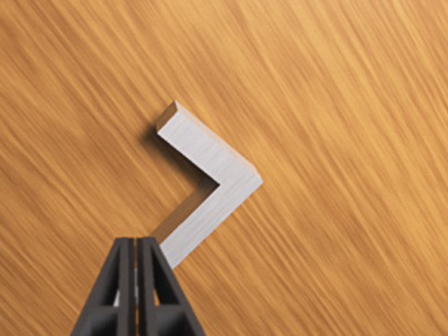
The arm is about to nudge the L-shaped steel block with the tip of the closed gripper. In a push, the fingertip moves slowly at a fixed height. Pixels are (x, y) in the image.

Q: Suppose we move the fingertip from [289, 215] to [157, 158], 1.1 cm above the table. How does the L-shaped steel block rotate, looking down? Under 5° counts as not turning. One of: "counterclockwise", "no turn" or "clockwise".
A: counterclockwise

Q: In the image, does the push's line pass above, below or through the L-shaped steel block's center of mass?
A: Above it

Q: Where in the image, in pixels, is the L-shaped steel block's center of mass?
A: [183, 208]
